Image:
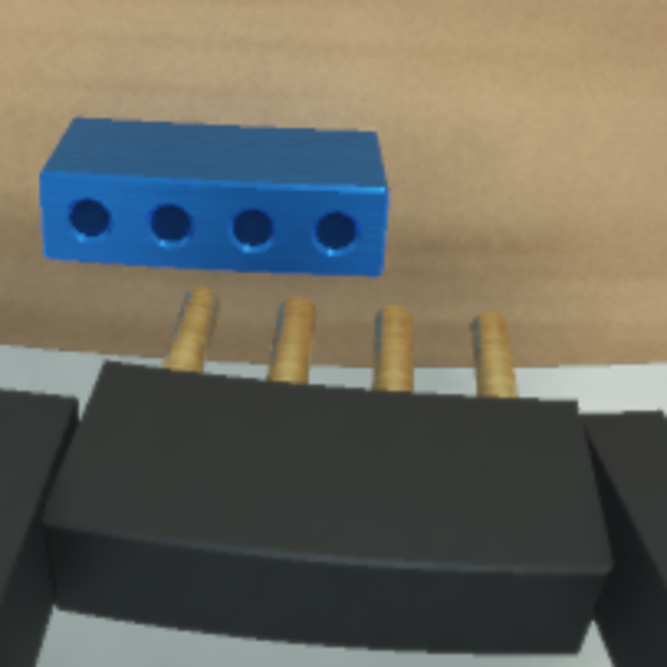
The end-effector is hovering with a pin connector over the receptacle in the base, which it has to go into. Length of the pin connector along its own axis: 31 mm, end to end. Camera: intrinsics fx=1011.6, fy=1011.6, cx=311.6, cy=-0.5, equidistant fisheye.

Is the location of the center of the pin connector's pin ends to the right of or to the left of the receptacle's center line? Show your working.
Leading end at (345, 316), receptacle at (211, 228)
Gap along the axis ≈ 14.8 mm
Pushed straight in, it lands at (339, 237)
Its miss has a component of 128.4 px right
Scale that way ≈ 10.43 px/mm
Offset = 128.4 / 10.43 = 12.3 mm
Answer: Right
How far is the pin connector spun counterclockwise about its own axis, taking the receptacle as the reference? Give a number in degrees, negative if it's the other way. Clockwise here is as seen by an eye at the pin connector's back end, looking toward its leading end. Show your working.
Across its leading end, its midline runs from (186, 300) to (505, 327)
Matched to the receptacle, that would run from (186, 302) to (505, 325)
So it's rolled about 1° clockwise
Answer: -1
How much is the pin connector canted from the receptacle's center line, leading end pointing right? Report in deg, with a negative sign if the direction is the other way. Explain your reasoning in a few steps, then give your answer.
Leading end at (345, 316)
30 mm back along its center line: (321, 598)
If it were straight, that would be at (366, 576)
The difference has a component of 41.4 px left
At about 17.1 px/mm, that's 41.4 / 17.1 = 2.4 mm
Its back end leans asin(2.4 / 30) = 5° that way, so its leading end points right
Answer: +5
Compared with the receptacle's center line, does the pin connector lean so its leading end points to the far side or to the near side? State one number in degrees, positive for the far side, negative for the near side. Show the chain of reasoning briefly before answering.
Leading end at (345, 316)
30 mm back along its center line: (321, 598)
If it were straight, that would be at (366, 576)
The difference has a component of 25.1 px to the far side
At about 11.19 px/mm, that's 25.1 / 11.19 = 2.2 mm
Its back end leans asin(2.2 / 30) = 4° that way, so its leading end points to the near side
Answer: -4
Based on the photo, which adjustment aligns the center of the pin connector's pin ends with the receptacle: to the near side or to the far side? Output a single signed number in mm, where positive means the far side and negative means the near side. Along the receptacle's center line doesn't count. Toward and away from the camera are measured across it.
-0.3
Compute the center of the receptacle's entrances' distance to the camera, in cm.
9.8 cm
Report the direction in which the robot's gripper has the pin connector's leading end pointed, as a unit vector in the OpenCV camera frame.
[0.07, -0.30, 0.95]
